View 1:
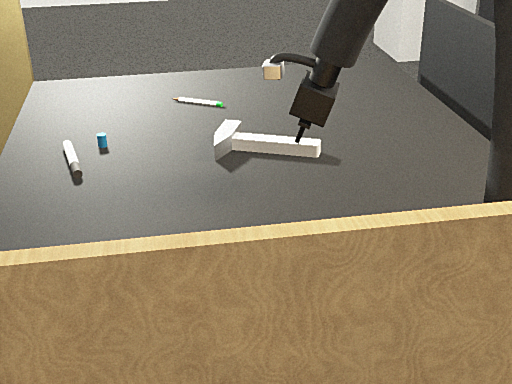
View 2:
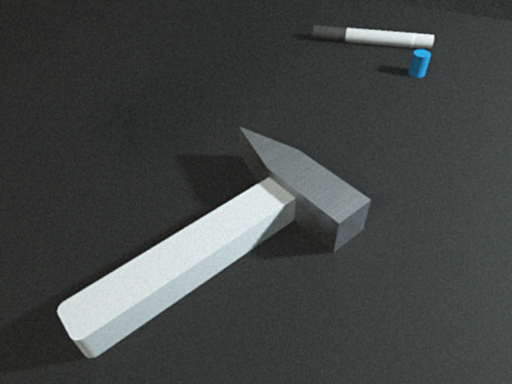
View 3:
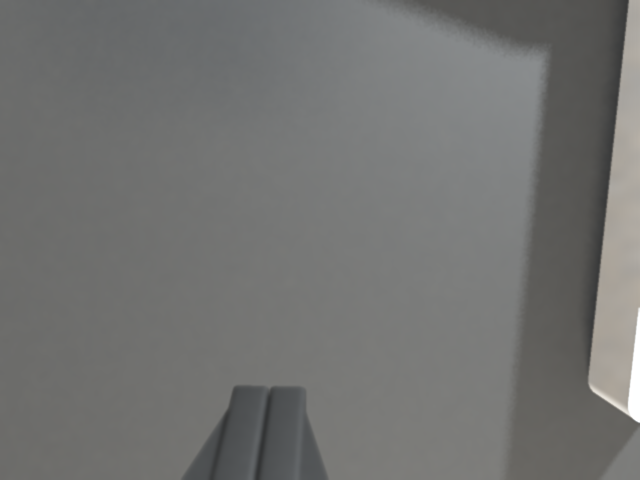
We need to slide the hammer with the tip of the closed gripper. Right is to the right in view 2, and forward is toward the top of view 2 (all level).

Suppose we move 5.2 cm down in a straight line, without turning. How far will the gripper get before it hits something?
All the way
